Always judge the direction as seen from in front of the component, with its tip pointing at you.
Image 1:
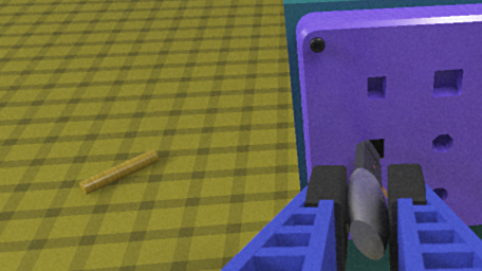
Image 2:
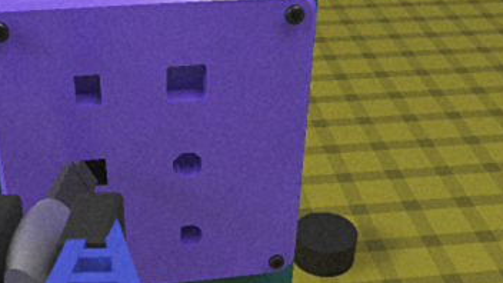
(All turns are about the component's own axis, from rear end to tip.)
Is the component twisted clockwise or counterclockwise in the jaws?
Clockwise
